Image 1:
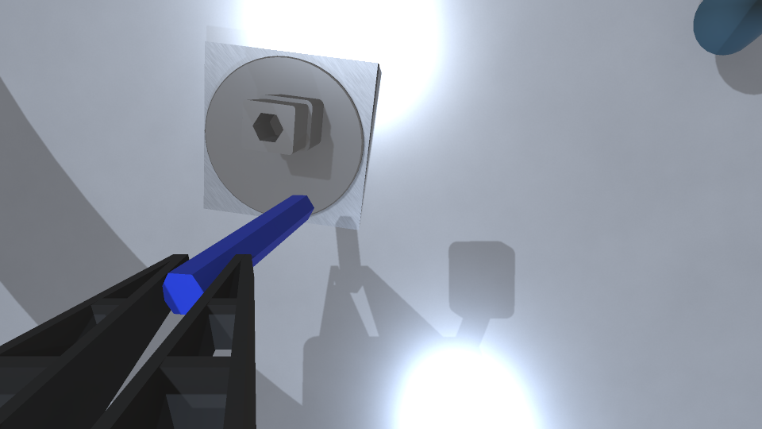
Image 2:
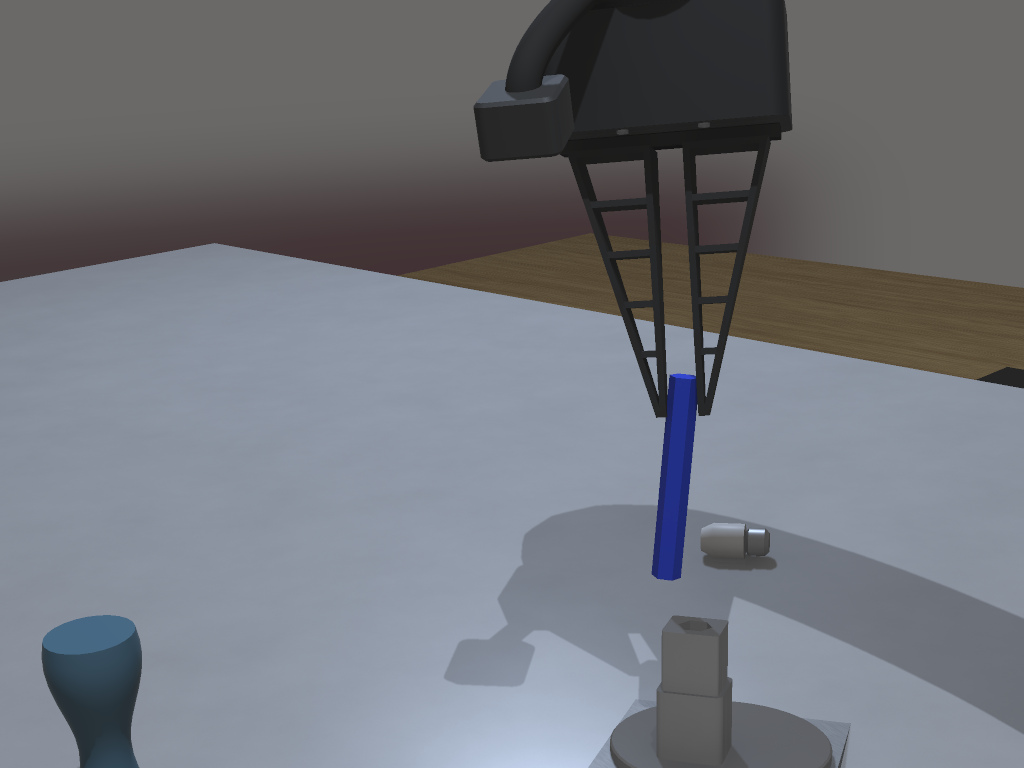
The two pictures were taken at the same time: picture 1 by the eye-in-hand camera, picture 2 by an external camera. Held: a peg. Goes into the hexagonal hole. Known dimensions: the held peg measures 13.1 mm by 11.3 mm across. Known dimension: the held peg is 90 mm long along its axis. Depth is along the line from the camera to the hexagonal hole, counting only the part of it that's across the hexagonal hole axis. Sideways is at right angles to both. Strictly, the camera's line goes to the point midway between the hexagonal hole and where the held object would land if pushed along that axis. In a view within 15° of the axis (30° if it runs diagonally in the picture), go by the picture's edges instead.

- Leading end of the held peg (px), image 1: x=300, y=207
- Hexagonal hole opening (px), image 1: x=268, y=127
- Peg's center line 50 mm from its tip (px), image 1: x=252, y=243
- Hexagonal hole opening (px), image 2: x=695, y=625
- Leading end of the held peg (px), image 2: x=666, y=576
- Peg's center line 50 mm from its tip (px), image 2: x=676, y=466
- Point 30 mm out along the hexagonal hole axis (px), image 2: x=695, y=556
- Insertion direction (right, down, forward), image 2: [0.01, 0.99, 0.16]
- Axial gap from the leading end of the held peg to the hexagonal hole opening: 10.6 mm
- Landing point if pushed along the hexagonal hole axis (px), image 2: x=666, y=599
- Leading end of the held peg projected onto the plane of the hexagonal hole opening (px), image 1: x=306, y=201

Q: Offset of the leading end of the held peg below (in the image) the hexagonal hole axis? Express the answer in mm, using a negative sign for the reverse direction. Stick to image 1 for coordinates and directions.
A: 37.9

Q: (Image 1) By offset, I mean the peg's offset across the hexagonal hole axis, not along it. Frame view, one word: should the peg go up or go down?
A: up

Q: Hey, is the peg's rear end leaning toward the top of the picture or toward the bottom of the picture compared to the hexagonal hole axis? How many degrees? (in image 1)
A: Up, 3.0 deg

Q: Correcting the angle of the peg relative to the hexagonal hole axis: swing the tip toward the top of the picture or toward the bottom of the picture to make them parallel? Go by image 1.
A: Up

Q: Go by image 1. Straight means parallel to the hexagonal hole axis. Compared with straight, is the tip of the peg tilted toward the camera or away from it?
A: The tip is tilted 3.9° toward the camera.

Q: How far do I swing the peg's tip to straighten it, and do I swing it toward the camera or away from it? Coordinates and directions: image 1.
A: 3.9°, away from the camera

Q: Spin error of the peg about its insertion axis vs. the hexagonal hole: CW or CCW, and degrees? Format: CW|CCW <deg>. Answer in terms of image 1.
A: CCW 7.0

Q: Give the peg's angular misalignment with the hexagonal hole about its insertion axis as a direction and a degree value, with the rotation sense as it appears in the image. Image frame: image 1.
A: anticlockwise 7.0 deg

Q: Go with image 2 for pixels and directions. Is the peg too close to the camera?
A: No.

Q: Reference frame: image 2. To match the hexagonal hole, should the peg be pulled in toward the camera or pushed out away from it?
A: Pulled in
